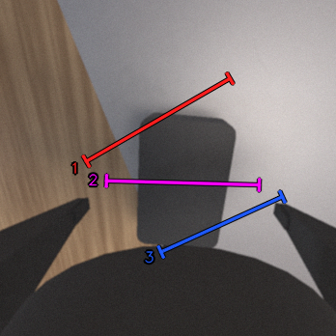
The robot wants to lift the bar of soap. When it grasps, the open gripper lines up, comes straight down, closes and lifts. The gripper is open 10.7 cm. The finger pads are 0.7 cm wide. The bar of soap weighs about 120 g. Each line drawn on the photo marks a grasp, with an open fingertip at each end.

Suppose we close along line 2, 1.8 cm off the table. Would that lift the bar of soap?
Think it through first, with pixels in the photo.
Open fingertips: [106, 180] and [259, 184]
Way in: clear.
The fingers overlap it by 0.9 cm from their tips.
Width at the pads: 5.9 cm
Once gripped, the pads press on it head-on.
Weight: about 120 g
Center of mass: [182, 182], 0.1 cm horizontally from the middle of where it's gripped
The pads can hold that.
Answer: Yes
